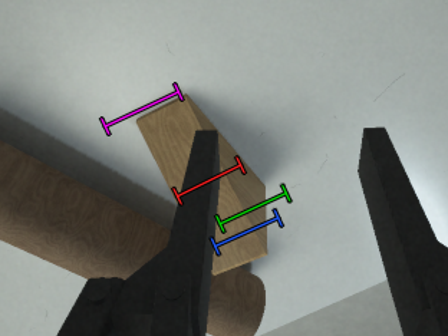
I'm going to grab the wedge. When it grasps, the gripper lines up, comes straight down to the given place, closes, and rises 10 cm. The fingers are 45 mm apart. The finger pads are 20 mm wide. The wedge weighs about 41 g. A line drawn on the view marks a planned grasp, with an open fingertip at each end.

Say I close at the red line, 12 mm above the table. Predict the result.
It's held firmly, and lifts cleanly.
